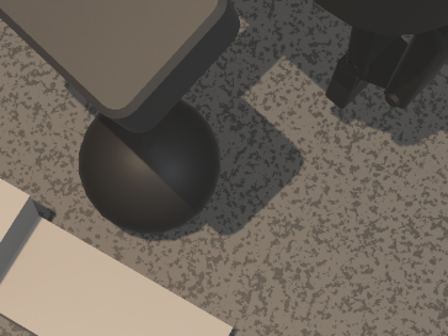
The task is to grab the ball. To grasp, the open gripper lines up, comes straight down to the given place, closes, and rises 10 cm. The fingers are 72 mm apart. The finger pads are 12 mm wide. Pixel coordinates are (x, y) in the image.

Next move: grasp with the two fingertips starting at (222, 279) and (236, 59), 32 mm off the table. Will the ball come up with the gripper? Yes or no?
No
